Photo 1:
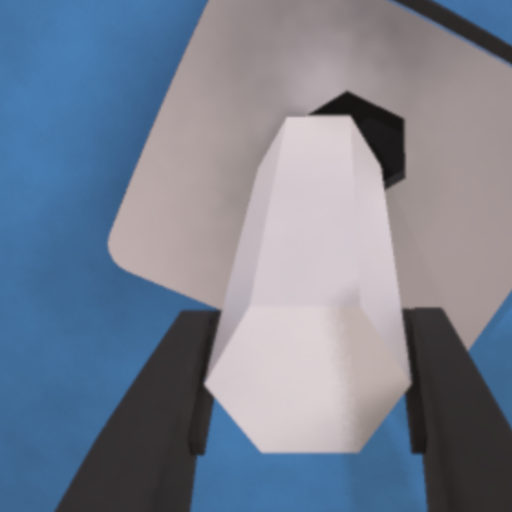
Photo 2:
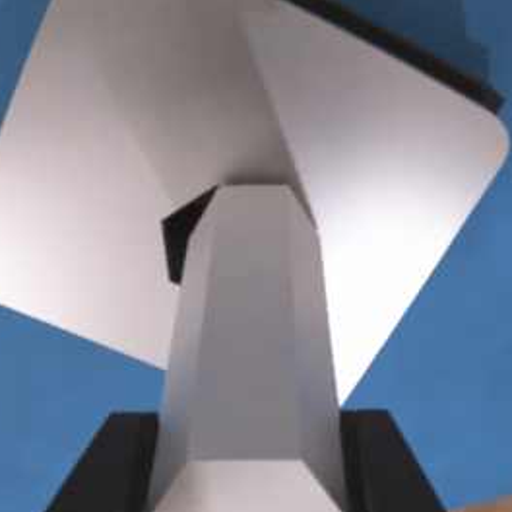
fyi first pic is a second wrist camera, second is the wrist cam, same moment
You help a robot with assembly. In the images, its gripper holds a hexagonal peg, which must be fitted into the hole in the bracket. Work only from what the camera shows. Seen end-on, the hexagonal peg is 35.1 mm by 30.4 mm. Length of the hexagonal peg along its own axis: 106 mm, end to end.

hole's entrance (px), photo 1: [349, 151]
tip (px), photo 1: [319, 166]
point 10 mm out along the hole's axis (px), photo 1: [350, 164]
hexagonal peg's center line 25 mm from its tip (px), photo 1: [317, 199]
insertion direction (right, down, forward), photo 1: [-0.02, -0.56, 0.83]
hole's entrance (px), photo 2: [222, 247]
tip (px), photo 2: [254, 237]
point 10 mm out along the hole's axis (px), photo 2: [221, 263]
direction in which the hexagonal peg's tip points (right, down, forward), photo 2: [-0.03, -0.64, 0.77]
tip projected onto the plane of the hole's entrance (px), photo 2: [254, 234]
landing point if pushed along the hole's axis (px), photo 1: [319, 164]
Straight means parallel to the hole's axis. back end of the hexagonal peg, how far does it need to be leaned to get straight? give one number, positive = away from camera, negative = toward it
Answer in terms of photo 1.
+2°
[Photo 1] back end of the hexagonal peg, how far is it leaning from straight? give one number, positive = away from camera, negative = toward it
-2°
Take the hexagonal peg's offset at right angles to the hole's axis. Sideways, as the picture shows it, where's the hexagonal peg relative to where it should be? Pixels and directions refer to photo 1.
Too far left
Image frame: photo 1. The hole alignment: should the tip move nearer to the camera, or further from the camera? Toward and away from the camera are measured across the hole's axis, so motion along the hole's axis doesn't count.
nearer
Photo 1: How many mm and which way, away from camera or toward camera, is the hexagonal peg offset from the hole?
4 mm away from the camera.
